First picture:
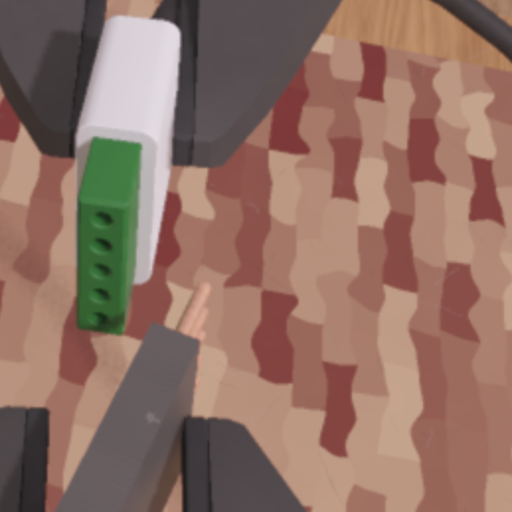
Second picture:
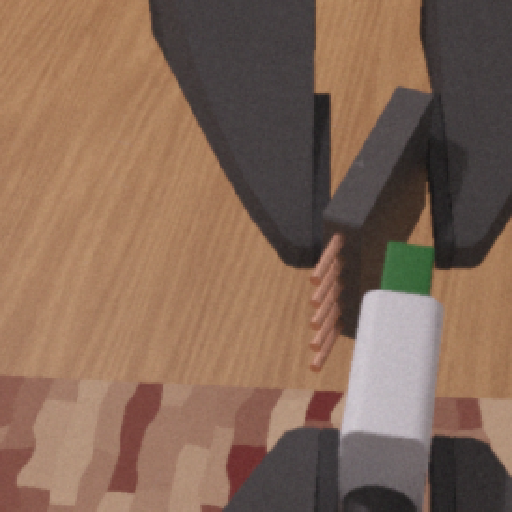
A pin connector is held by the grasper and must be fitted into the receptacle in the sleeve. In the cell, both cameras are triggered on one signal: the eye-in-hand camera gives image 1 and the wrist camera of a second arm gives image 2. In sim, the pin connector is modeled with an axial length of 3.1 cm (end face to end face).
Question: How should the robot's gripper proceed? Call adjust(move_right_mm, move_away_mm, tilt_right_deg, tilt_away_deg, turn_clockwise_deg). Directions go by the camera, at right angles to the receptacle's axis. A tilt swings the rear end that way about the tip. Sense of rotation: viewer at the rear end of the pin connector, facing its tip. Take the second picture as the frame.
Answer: adjust(9.0, -6.8, -14, 0, -1)
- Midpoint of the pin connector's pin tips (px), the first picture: (198, 333)
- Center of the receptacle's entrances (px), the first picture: (100, 271)
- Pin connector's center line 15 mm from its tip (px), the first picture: (137, 461)
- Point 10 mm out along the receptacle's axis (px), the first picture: (81, 358)
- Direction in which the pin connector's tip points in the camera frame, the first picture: [0.45, -0.59, 0.67]
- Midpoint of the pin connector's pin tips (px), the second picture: (315, 326)
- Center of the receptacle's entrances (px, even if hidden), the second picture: (406, 303)
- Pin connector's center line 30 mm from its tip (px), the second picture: (409, 152)
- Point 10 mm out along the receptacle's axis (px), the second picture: (415, 233)
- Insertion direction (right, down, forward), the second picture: [-0.16, 0.62, -0.77]
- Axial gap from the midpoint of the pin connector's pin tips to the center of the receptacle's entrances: 0.5 mm
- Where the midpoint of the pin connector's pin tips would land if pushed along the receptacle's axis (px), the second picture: (314, 329)
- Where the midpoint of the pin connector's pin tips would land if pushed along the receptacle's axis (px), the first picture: (199, 329)

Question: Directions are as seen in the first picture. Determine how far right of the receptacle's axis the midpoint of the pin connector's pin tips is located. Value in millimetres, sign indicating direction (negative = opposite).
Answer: +9.9

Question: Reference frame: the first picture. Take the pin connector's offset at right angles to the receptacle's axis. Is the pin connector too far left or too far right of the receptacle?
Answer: right
